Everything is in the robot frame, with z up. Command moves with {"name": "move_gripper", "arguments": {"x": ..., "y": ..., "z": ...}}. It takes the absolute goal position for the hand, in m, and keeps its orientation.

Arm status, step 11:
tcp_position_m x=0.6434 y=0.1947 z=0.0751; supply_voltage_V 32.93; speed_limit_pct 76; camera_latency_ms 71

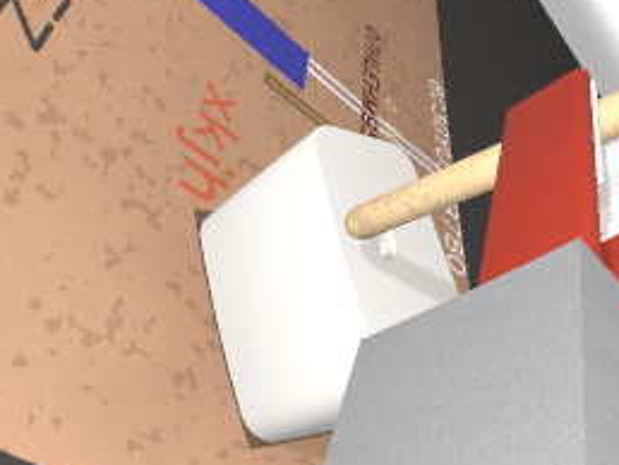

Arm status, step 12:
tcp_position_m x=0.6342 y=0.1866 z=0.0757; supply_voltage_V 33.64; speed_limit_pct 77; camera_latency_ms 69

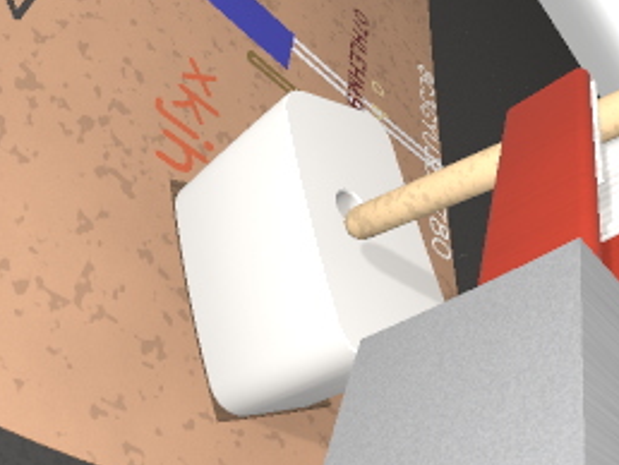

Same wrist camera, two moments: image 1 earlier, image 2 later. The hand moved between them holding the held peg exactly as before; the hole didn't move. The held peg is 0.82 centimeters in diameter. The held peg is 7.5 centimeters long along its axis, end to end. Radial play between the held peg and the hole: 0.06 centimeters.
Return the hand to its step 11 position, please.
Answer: {"name": "move_gripper", "arguments": {"x": 0.6434, "y": 0.1947, "z": 0.0751}}
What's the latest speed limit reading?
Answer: 77%
